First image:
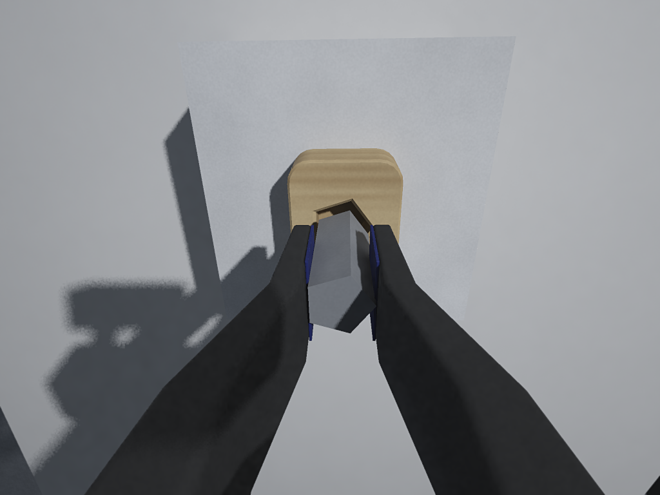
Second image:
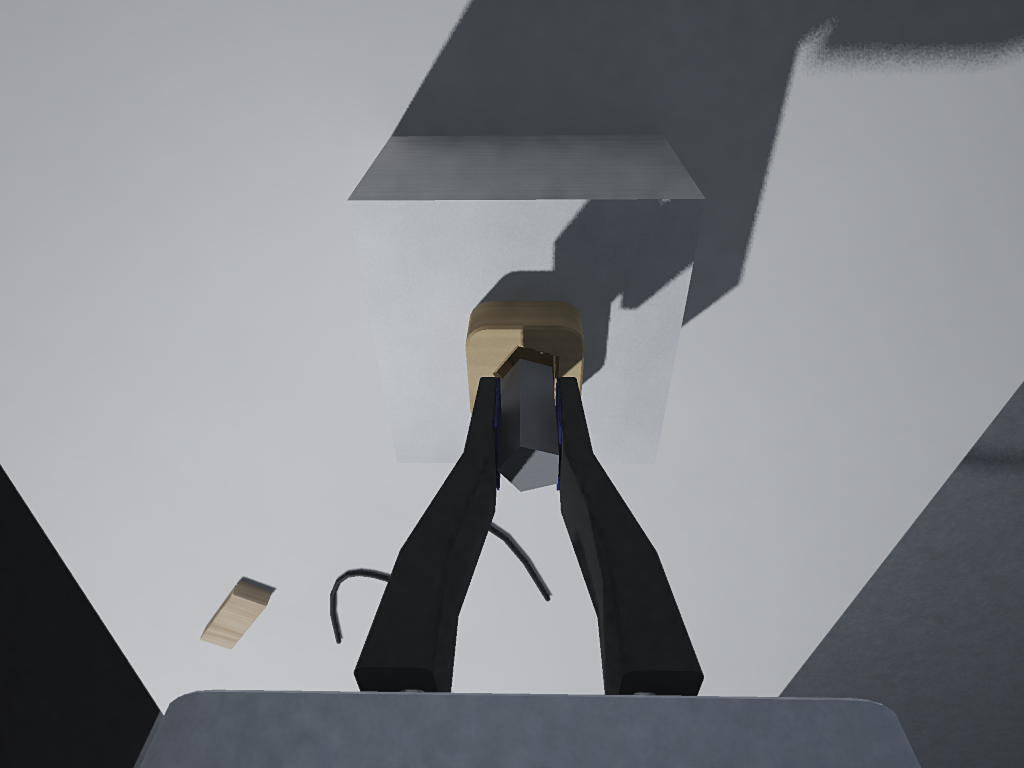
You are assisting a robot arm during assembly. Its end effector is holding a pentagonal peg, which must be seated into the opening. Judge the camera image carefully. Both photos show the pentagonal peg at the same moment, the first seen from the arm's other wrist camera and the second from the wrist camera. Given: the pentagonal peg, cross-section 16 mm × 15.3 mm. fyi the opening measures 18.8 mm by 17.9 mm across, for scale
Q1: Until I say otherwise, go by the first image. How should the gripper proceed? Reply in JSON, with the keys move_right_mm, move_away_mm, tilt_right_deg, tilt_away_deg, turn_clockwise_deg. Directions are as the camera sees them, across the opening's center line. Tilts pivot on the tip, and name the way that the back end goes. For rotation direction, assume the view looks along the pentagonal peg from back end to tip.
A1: {"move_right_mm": 0.0, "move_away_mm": 0.0, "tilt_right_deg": 1, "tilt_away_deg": 0, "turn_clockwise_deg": 0}
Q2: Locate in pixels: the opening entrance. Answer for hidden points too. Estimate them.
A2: (341, 229)
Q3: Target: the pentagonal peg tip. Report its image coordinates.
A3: (341, 234)
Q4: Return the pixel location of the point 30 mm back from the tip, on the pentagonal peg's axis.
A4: (339, 288)
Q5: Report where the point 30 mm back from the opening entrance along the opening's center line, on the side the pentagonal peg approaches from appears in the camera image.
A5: (341, 280)
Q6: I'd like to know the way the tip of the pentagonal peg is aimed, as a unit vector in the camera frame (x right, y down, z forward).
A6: [0.03, -0.47, 0.88]
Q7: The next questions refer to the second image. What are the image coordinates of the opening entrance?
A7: (528, 373)
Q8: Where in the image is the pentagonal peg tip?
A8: (528, 380)
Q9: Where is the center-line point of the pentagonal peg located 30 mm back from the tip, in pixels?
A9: (530, 450)
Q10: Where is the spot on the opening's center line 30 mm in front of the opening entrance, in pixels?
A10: (528, 442)
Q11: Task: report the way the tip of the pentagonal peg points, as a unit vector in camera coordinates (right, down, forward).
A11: [0.00, -0.60, 0.80]
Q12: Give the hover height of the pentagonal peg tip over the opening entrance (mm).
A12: 3 mm
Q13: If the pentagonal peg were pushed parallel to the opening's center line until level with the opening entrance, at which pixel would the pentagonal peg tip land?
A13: (528, 373)
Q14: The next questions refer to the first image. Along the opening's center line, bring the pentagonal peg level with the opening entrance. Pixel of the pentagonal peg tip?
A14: (341, 229)
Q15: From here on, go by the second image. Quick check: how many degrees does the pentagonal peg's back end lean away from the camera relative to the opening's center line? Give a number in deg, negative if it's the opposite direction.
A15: 0
